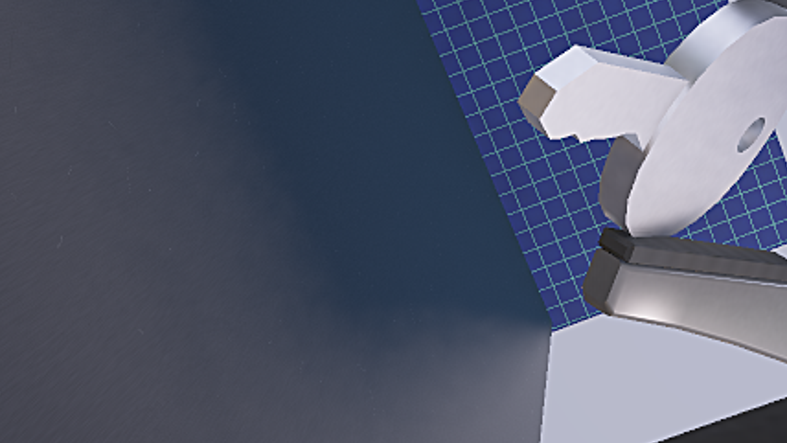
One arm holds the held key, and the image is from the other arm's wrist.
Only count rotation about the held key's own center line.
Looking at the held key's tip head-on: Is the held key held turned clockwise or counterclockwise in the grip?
Clockwise
